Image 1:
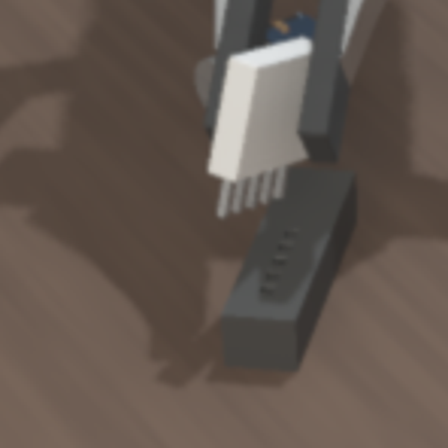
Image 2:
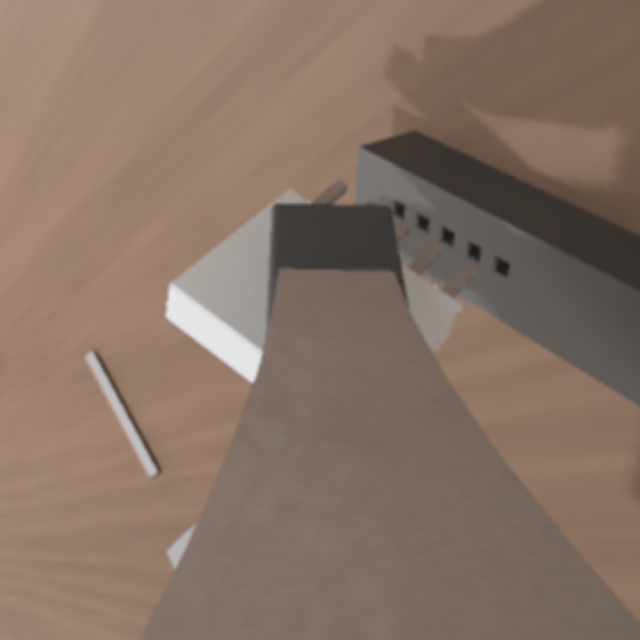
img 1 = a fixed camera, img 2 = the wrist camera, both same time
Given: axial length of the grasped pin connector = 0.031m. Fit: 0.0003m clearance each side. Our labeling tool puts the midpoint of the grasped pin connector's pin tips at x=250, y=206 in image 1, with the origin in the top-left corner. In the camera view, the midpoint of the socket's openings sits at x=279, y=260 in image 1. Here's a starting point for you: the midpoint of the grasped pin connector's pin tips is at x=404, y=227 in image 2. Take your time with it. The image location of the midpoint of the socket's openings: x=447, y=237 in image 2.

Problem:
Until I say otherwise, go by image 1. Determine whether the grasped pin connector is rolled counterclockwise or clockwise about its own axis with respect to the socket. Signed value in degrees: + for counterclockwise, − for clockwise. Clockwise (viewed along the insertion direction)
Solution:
-19
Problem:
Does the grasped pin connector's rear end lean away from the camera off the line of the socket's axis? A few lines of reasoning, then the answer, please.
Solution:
If it were straight, the grasped pin connector would be seen about 59° from end-on
It's seen about 72° from end-on
Its rear end leans 72 - 59 = 13° away from the camera, so its leading end points towards the camera
Answer: yes
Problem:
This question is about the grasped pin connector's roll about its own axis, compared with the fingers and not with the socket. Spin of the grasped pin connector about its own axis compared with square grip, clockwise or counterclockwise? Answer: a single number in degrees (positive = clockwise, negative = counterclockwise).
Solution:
18
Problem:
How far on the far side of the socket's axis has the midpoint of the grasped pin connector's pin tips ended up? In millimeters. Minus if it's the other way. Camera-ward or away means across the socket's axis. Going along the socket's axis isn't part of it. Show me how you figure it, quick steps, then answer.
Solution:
Image 1: leading end at x=250, y=206, socket at x=279, y=260
Image 2: leading end at x=404, y=227, socket at x=447, y=237
Let g be the gap along the axis, d the offset away from image 1's camera, and s the offset to the right in image 1
s ≈ -4.9 mm
In image 1 it looks 10.6 mm out along the axis: 0.85 g + 0.53 d = 10.6
In image 2 it looks 4.6 mm out along the axis: 0.76 g - 0.6 d + 0.25 s = 4.6
Solving: g = 10.3 mm, d = 3.4 mm
Answer: 3.4
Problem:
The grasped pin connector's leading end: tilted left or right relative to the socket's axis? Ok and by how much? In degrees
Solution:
14° left
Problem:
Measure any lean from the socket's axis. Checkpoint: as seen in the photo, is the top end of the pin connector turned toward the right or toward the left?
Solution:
right
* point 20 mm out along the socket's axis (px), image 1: x=274, y=169
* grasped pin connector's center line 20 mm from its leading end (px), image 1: x=269, y=106
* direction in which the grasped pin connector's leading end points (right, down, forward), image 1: [-0.19, 0.96, 0.19]
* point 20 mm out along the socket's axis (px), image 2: x=334, y=279
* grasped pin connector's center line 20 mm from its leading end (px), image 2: x=313, y=312
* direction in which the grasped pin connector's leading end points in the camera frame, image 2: [0.62, -0.54, 0.57]
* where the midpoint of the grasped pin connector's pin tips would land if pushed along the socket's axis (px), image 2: x=462, y=207
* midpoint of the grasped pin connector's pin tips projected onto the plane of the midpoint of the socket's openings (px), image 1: x=253, y=252
